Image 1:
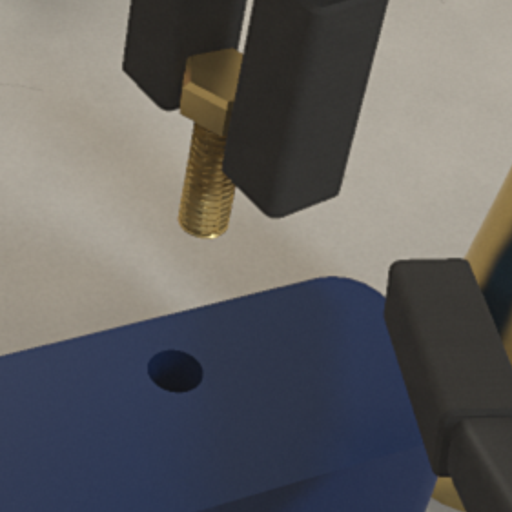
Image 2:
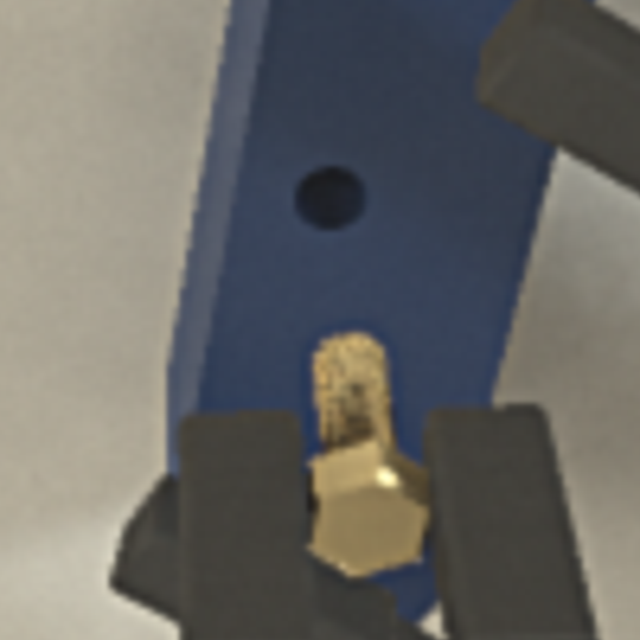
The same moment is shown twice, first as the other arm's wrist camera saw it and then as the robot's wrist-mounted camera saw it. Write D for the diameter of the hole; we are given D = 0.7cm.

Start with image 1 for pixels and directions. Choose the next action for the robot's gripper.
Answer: It's lined up and straight, so slide it straight in.
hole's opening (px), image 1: (175, 371)
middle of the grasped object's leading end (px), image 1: (202, 222)
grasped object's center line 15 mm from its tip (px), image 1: (221, 121)
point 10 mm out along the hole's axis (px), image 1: (185, 315)
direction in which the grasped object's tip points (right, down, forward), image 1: [-0.07, 0.78, 0.62]
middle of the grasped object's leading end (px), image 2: (349, 361)
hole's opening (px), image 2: (330, 199)
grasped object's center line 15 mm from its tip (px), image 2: (363, 474)
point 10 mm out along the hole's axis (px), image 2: (337, 258)
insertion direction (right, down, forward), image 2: [-0.01, -0.51, 0.86]
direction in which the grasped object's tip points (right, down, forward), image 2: [-0.01, -0.51, 0.86]
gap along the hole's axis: 25.4 mm
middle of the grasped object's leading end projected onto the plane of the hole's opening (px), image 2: (330, 199)
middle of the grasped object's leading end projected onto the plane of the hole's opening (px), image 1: (175, 371)
